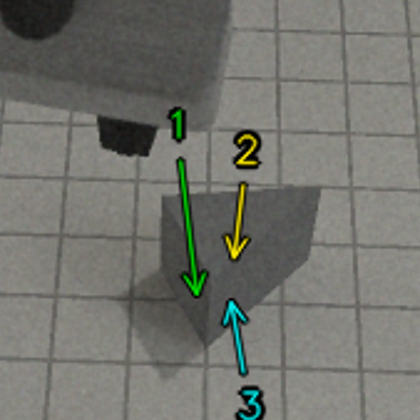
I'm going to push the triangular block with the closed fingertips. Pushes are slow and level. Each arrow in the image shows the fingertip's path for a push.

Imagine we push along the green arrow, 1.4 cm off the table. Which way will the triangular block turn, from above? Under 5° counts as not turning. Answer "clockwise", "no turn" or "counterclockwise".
counterclockwise
